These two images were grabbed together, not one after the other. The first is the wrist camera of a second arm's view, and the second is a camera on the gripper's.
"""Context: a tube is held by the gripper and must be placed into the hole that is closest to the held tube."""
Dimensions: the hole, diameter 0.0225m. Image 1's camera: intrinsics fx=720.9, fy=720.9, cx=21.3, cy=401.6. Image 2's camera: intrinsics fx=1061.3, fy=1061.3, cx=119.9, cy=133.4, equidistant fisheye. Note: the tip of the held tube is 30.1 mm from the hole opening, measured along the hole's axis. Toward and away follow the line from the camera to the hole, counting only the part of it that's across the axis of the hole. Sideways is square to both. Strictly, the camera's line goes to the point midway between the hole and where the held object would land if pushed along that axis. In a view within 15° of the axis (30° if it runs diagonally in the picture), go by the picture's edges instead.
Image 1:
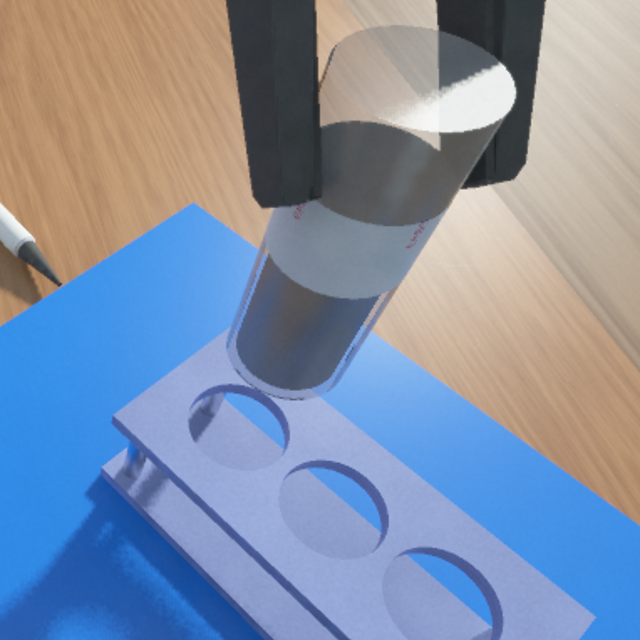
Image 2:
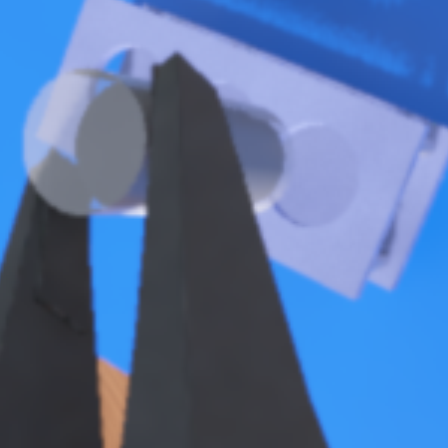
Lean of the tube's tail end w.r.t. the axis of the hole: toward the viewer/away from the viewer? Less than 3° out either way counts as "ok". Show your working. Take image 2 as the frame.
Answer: If it were straight, the tube would be seen about 26° from end-on
It's seen about 25° from end-on
Its tail end leans 26 - 25 = 1° toward the viewer, so its tip points away from the viewer
So: ok
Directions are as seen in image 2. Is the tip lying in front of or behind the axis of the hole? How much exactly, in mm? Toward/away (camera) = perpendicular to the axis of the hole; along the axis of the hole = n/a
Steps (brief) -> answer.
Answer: Image 2: tip at (244, 159), hole at (310, 175)
Image 1: tip at (283, 354), hole at (238, 425)
Let g be the gap along the axis, d the offset away from image 2's camera, and s the offset downward in image 2
s ≈ -2.3 mm
In image 2 it looks 12.8 mm out along the axis: 0.38 g + 0.92 d + 0.01 s = 12.8
In image 1 it looks 15.4 mm out along the axis: 0.57 g + 0.82 s = 15.4
Solving: g = 30.3 mm, d = 1.4 mm
So: 1.4 mm behind
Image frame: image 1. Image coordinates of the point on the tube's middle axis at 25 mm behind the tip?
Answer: (330, 259)
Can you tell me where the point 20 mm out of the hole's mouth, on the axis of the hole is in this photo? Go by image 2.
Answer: (272, 173)
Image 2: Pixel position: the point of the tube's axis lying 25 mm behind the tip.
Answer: (183, 152)
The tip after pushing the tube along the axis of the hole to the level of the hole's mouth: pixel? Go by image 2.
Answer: (305, 164)
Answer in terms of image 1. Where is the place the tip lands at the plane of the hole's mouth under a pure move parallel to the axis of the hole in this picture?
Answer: (240, 436)
